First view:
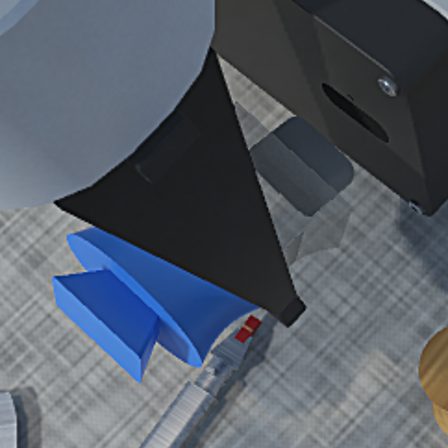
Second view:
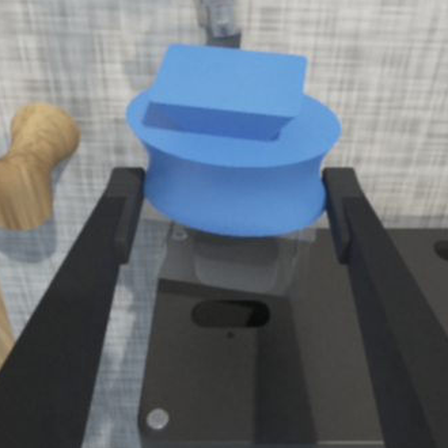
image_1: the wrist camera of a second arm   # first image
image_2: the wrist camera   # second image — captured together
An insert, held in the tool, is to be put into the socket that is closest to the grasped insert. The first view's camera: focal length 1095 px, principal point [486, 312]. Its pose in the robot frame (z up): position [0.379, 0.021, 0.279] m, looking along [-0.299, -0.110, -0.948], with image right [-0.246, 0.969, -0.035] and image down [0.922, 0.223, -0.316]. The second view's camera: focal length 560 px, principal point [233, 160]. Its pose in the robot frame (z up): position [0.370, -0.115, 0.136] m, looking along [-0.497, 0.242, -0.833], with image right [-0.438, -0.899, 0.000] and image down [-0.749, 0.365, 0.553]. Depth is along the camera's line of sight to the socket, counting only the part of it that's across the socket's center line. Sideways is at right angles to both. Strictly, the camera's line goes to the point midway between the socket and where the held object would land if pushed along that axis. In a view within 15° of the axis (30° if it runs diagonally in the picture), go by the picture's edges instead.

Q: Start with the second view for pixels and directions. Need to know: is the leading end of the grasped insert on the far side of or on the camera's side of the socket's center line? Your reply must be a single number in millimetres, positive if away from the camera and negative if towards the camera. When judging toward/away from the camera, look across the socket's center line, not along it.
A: +4.5
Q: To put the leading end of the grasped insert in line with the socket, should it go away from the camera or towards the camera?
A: Towards
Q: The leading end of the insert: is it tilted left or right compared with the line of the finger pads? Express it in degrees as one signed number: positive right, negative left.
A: +1
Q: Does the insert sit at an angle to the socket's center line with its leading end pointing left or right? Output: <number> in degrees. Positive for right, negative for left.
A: +1
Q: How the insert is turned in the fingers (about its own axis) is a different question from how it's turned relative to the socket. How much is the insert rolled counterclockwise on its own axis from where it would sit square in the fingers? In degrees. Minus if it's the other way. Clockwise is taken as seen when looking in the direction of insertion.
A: -10
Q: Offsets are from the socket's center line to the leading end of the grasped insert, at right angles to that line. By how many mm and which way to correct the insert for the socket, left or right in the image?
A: 1.7 mm left
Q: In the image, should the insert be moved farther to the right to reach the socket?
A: No
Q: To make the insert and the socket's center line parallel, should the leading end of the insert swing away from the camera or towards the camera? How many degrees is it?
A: Towards, 16 deg
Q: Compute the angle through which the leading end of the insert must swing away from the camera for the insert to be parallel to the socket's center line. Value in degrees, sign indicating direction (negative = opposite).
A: -16
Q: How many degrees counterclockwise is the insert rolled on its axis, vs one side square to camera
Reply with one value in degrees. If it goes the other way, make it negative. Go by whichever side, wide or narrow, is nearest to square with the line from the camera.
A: -11
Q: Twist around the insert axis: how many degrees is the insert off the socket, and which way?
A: 10°, clockwise
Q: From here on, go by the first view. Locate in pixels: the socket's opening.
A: [355, 113]
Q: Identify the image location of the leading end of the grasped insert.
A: [323, 148]
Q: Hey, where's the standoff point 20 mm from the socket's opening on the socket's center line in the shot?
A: [303, 165]
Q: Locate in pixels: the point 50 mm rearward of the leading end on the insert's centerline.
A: [183, 261]
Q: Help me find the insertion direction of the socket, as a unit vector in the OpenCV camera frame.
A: [0.65, -0.73, 0.22]
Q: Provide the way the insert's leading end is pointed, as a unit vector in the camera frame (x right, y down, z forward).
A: [0.61, -0.63, 0.48]
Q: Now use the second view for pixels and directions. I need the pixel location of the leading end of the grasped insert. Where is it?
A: [236, 274]
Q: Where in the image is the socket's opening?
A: [230, 313]
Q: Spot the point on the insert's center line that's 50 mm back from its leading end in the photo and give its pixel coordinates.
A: [232, 167]
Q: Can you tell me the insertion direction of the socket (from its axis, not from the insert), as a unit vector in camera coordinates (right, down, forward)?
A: [0.00, 0.83, 0.55]
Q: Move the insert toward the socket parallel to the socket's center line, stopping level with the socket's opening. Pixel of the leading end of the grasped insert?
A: [236, 302]
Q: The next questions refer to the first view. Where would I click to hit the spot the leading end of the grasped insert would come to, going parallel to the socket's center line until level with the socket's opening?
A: [353, 117]
